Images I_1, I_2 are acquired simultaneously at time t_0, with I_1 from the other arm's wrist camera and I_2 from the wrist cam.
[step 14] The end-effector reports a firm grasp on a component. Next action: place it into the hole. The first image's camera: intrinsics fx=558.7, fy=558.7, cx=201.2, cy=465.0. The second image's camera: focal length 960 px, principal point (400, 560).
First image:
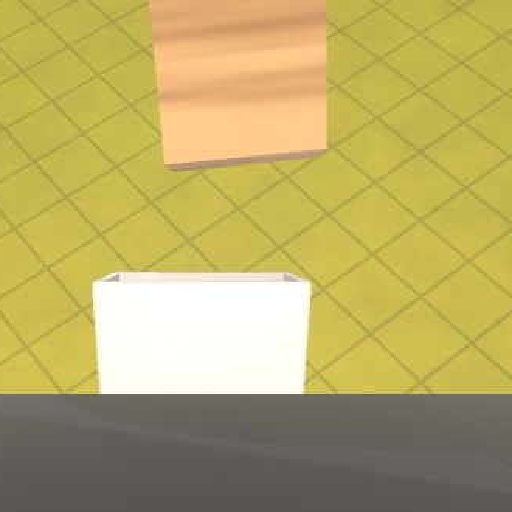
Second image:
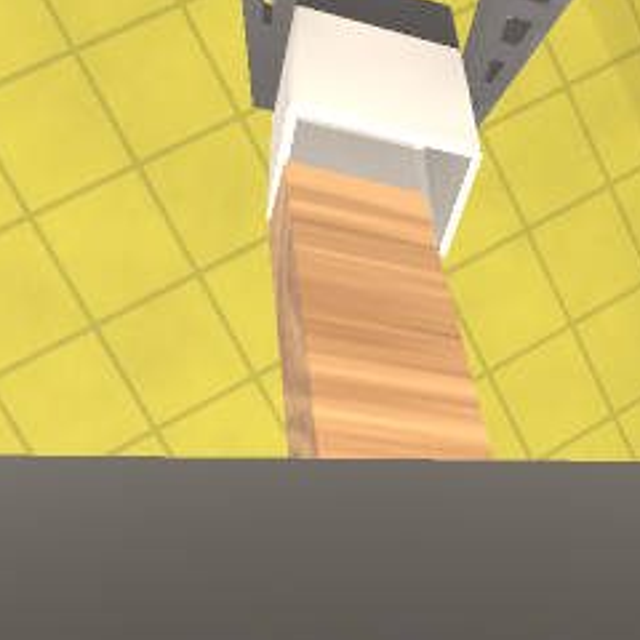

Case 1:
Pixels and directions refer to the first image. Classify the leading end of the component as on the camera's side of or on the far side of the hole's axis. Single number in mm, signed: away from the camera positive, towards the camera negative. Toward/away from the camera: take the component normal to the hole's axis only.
-4.8
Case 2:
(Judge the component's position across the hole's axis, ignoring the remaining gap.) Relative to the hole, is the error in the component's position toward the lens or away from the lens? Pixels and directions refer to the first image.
Toward the lens
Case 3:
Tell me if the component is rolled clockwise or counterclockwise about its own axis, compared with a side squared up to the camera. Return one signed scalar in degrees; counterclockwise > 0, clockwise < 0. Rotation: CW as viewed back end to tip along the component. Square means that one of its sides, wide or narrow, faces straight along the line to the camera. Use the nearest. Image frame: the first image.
+1
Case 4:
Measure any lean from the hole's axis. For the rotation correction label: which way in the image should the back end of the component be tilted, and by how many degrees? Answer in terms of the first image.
Right, 5°
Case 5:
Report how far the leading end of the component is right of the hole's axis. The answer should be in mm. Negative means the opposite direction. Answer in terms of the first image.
+6.5
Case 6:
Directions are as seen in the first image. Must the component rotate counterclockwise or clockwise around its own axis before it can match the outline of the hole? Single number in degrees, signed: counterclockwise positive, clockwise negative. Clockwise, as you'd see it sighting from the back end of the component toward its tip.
+3
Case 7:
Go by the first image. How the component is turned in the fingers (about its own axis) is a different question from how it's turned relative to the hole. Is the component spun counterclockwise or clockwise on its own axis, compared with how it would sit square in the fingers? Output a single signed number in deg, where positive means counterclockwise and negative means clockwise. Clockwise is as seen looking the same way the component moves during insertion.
-19
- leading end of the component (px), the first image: (243, 161)
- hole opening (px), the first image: (201, 277)
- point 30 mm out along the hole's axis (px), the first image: (201, 65)
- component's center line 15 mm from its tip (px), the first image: (238, 40)
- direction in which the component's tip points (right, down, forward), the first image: [0.08, 0.92, 0.39]
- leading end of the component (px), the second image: (345, 209)
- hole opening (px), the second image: (372, 188)
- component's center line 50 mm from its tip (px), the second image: (384, 433)
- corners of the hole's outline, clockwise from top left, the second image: (296, 114), (472, 157), (438, 252), (276, 217)
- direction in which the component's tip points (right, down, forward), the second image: [-0.13, -0.79, 0.59]
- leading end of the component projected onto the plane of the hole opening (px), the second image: (343, 153)
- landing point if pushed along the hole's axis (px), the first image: (240, 279)
